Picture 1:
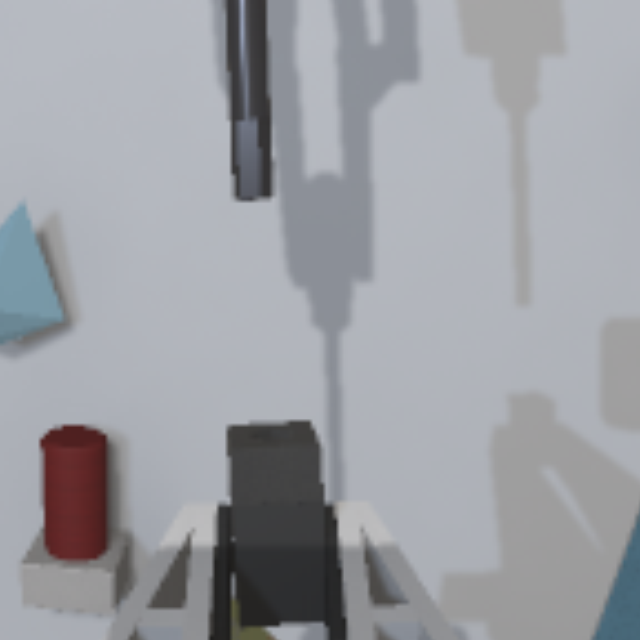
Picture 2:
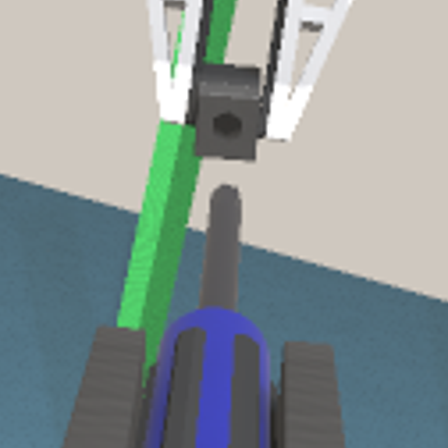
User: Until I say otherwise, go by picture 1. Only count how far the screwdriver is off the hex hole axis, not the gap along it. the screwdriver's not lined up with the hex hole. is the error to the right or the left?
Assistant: to the left
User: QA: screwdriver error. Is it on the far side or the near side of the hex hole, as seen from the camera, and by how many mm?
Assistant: Far side, 4 mm
